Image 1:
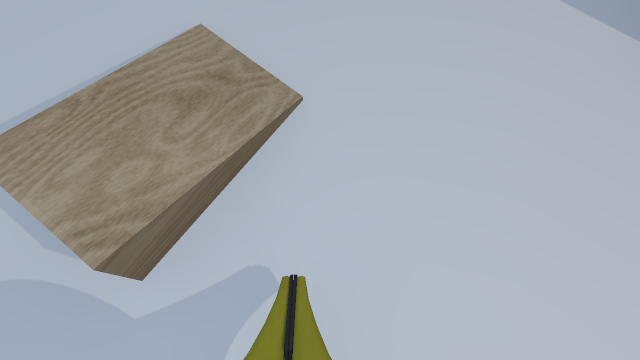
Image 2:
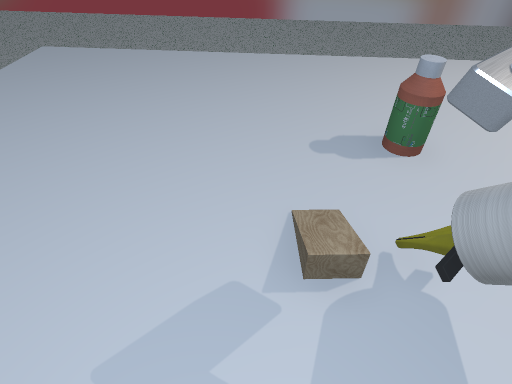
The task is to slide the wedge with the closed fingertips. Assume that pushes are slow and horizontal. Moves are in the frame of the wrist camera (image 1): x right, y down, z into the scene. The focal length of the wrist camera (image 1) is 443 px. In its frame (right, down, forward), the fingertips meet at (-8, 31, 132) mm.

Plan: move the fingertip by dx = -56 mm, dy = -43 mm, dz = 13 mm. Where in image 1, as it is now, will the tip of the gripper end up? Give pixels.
(125, 143)

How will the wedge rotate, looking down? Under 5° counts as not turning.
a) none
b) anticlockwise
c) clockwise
a
